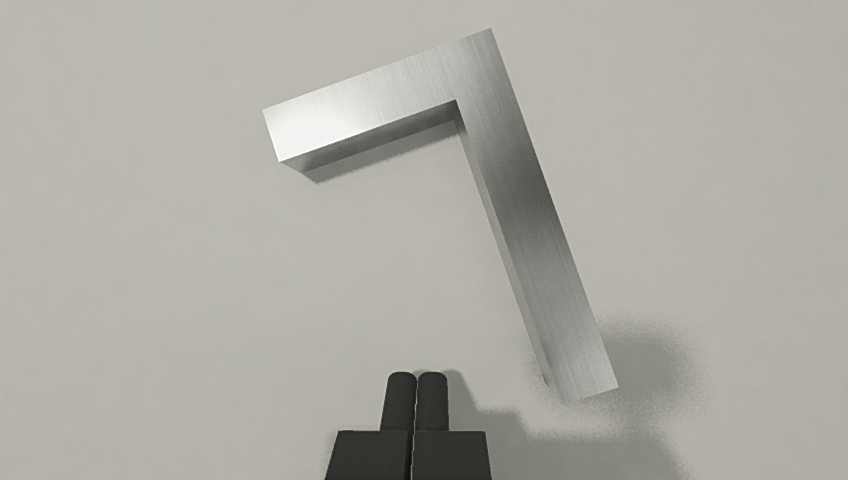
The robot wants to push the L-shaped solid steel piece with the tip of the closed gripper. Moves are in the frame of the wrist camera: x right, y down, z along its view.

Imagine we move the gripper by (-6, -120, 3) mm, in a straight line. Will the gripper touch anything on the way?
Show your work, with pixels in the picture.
Path of the gripper's tip: (417, 379) to (402, 90)
Height above the table: 18 mm to 18 mm
After 101 mm, a finger hits the L-shaped solid steel piece at (383, 125).
Answer: Yes
